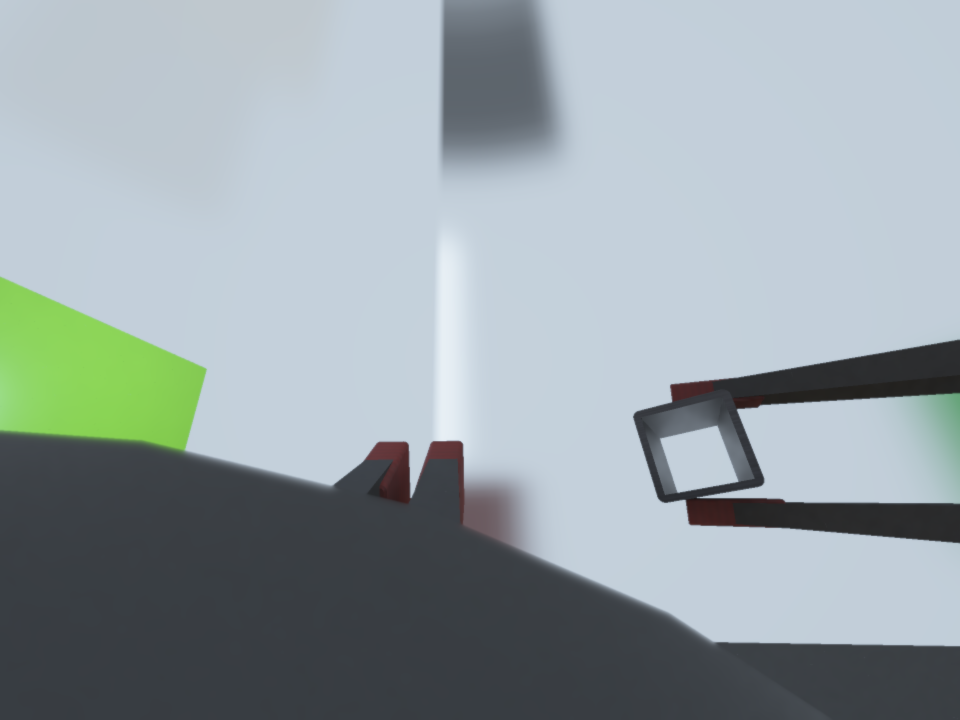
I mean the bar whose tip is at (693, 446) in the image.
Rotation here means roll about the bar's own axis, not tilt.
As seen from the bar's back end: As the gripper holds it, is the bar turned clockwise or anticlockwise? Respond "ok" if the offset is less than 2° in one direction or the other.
clockwise
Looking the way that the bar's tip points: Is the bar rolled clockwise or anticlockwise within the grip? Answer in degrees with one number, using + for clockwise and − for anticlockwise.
10
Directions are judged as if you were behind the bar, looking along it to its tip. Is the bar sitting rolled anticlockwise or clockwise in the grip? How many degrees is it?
10° clockwise
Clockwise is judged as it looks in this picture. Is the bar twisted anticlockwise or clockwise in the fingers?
anticlockwise
